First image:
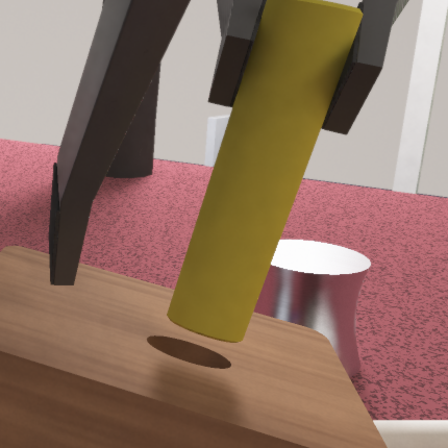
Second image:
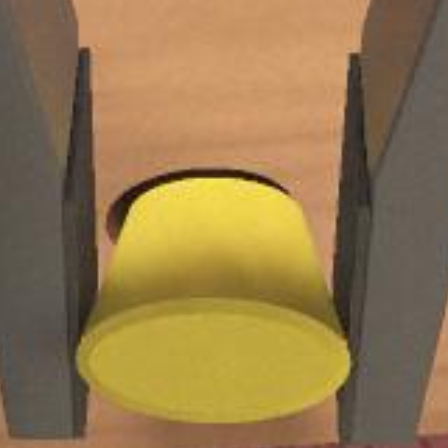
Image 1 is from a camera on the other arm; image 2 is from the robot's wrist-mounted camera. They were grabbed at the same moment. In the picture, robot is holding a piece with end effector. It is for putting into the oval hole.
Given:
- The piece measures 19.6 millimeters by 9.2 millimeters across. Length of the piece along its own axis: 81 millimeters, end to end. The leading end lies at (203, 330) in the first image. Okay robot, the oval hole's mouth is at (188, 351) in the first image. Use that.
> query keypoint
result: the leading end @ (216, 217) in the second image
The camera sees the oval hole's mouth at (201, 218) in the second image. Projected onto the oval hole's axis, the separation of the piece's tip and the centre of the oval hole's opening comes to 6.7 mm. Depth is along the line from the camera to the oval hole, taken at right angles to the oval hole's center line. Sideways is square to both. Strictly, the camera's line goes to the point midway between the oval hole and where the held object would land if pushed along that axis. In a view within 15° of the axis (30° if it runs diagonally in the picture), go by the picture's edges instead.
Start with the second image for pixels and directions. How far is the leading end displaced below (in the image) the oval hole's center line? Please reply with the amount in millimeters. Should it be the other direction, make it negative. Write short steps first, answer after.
Leading end at (216, 217), oval hole at (201, 218)
Gap along the axis ≈ 6.7 mm
Pushed straight in, it lands at (216, 209)
Its miss has a component of 8.6 px toward the top of the picture
Scale that way ≈ 8.56 px/mm
Offset = 8.6 / 8.56 = 1.0 mm
Answer: -1.0
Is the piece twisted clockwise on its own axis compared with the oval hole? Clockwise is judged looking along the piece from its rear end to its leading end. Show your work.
Across its leading end, its midline runs from (139, 215) to (293, 218)
Matched to the oval hole, that would run from (139, 223) to (293, 211)
So it's rolled about 6° clockwise
Answer: yes
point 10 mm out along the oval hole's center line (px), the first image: (200, 317)
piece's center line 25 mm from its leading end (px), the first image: (233, 240)
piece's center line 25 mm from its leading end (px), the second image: (215, 249)
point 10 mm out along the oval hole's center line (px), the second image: (200, 230)
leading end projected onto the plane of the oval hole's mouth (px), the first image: (195, 352)
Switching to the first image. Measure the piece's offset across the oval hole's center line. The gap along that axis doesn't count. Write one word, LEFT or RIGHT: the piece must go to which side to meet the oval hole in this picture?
LEFT
